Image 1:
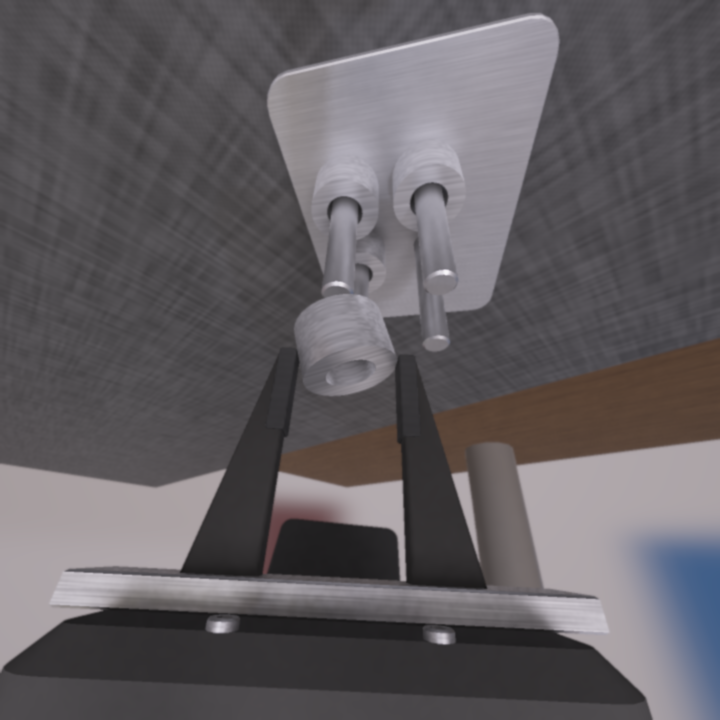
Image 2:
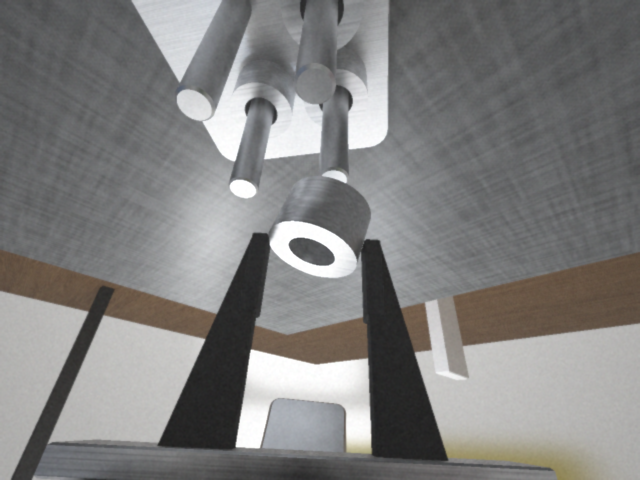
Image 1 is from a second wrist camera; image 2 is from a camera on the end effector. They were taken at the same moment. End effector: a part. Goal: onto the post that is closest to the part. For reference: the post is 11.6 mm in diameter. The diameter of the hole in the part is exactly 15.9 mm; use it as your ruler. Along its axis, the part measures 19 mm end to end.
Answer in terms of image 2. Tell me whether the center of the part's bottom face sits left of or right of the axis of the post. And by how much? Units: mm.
1.1 mm left

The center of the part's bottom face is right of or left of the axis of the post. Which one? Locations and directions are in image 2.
Left

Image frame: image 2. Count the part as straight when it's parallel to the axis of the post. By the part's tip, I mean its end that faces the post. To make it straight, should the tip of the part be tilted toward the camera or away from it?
The tip should be tilted 1.6° toward the camera.

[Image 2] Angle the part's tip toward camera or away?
toward

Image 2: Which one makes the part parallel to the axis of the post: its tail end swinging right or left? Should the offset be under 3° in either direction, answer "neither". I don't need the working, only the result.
Right

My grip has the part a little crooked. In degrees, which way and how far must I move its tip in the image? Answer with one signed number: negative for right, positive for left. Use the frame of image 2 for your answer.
15.9°
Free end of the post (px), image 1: (337, 295)
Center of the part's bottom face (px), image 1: (337, 324)
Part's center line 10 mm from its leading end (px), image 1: (344, 348)
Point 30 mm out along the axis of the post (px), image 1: (330, 366)
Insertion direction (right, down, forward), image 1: [0.05, -0.85, 0.52]
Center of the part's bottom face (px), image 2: (329, 207)
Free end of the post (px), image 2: (333, 180)
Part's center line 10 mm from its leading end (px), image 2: (320, 229)
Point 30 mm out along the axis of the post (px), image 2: (331, 248)
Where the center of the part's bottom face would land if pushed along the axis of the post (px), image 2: (330, 180)
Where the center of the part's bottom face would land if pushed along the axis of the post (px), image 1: (340, 295)

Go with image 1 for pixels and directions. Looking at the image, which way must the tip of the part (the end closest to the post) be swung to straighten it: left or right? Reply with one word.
right

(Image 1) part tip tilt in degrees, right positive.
-16.0
